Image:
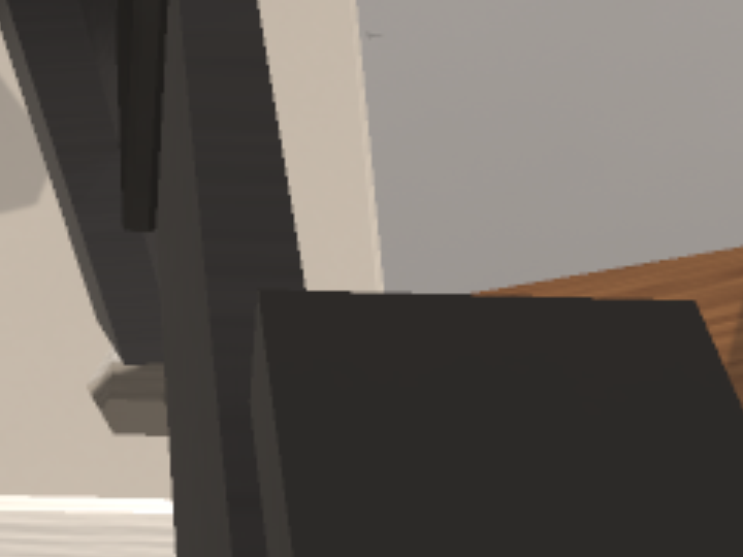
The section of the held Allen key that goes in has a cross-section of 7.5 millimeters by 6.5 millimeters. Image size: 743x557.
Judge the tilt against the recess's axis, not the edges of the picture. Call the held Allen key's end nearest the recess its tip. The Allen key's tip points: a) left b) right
b

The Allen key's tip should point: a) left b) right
a

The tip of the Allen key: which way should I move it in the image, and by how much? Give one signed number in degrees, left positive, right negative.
10°

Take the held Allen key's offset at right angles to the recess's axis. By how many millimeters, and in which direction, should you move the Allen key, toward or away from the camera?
1 mm away from the camera

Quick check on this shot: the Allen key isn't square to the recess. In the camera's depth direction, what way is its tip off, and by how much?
Away from the camera, 6°

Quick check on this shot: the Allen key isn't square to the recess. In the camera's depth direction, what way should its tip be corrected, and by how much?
Toward the camera, 6°

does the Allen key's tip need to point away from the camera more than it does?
no
